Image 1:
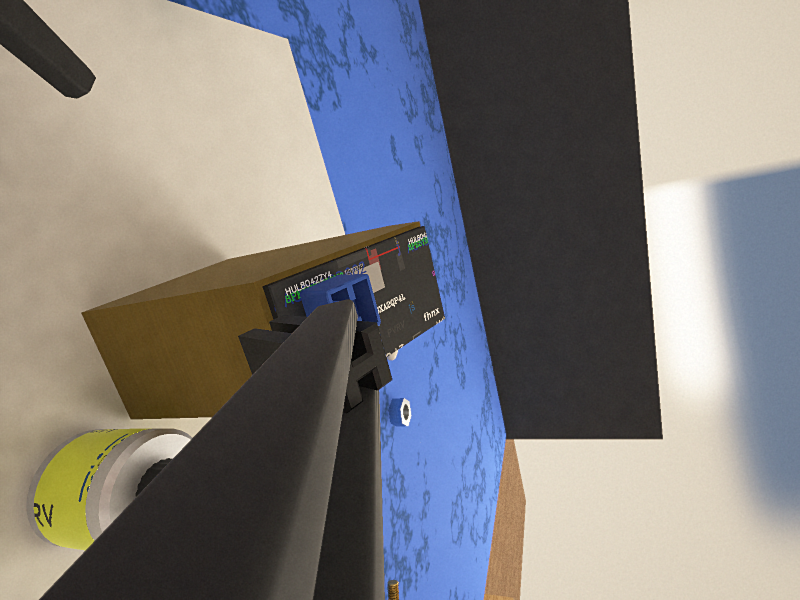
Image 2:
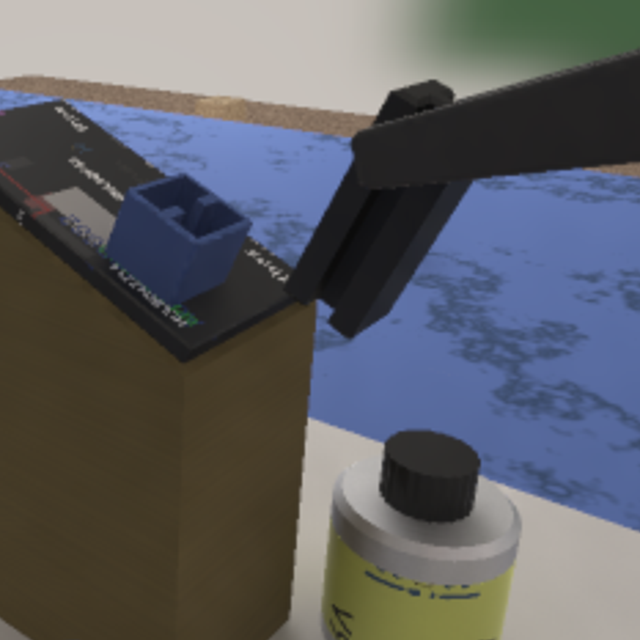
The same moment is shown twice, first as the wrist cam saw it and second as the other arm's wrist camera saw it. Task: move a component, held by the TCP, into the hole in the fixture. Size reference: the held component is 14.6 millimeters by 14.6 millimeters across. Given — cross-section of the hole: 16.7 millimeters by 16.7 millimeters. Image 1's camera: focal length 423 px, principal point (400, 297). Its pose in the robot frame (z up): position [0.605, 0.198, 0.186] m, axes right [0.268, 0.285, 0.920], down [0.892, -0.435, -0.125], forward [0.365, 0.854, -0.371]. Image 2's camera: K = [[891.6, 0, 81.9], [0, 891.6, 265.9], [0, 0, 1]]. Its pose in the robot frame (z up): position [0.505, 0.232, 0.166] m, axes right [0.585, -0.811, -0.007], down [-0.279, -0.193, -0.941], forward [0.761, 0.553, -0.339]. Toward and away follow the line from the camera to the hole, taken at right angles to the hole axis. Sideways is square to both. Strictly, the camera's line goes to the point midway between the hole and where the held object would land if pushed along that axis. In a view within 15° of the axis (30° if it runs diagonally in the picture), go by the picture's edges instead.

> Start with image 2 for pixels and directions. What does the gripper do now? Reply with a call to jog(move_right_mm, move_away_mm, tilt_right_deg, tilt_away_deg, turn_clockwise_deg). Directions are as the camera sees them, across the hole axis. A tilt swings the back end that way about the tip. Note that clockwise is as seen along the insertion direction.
jog(-32.3, 15.0, 0, 0, 0)
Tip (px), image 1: (268, 348)
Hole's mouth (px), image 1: (355, 308)
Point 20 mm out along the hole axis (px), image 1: (397, 311)
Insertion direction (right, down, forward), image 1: [-0.72, -0.01, 0.69]
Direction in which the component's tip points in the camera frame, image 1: [-0.72, -0.01, 0.69]
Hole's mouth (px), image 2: (191, 205)
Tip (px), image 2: (334, 305)
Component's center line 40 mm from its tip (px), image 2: (449, 110)
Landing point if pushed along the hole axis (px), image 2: (328, 315)
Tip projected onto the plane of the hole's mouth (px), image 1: (264, 347)
